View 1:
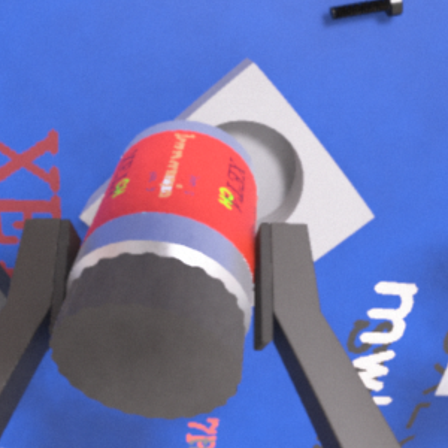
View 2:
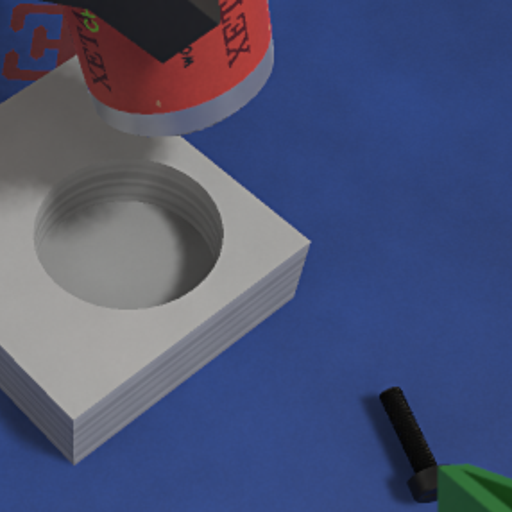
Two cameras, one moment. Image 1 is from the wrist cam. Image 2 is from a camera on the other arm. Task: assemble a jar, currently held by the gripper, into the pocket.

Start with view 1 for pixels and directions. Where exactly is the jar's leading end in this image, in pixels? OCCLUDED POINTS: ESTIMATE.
(188, 178)

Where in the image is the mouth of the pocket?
(241, 182)

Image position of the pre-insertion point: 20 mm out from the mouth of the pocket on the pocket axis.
(247, 204)

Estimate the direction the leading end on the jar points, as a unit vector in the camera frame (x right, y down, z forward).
[0.15, -0.72, 0.68]

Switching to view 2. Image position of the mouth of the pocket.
(127, 231)

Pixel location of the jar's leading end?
(182, 80)

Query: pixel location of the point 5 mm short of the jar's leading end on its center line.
(177, 60)

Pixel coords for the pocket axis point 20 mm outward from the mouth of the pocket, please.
(131, 169)

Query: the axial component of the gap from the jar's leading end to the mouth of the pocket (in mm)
27.3 mm

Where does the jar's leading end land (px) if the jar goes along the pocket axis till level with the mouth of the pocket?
(172, 171)

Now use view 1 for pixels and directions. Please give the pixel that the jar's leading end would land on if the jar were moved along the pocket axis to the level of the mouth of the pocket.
(189, 152)

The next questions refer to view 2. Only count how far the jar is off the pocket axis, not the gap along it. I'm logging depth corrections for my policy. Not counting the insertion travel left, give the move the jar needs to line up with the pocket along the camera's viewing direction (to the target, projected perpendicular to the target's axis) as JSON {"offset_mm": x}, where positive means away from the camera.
{"offset_mm": -17.8}

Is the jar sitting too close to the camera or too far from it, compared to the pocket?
Too far

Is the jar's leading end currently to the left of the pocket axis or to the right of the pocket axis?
right

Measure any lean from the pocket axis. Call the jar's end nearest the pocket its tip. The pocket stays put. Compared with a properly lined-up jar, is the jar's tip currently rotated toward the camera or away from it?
The tip is rotated 6° toward the camera.

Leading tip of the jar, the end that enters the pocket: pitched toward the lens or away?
Toward the lens

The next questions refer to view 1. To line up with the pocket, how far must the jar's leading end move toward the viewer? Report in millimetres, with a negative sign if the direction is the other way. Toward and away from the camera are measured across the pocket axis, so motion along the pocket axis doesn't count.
-12.5

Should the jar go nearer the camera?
No
